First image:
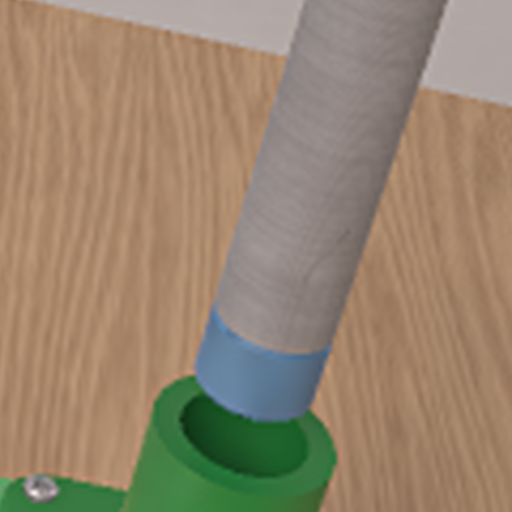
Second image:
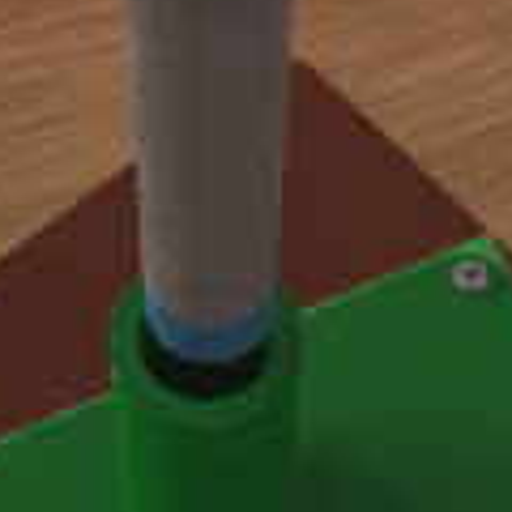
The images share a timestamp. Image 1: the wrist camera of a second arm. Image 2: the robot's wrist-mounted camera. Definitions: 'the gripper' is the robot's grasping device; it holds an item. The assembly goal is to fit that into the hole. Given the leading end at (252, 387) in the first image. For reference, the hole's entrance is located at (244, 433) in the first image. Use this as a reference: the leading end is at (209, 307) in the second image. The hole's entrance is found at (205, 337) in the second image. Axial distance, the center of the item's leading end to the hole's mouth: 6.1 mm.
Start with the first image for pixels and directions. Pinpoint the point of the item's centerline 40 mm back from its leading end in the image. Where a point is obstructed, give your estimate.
(343, 99)

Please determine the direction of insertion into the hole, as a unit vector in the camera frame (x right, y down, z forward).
[-0.20, 0.87, 0.44]

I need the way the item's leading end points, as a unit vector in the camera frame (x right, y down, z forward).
[-0.20, 0.87, 0.44]

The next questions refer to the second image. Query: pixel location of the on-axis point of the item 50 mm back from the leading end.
(209, 72)

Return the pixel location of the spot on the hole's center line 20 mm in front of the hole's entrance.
(205, 259)

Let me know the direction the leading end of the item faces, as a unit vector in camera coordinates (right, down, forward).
[0.00, 0.45, 0.89]

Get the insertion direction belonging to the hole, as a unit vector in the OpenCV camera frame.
[0.00, 0.45, 0.89]

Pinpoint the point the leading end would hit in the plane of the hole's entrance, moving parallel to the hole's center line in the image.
(209, 330)

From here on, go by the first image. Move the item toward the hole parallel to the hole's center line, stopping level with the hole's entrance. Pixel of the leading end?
(239, 427)
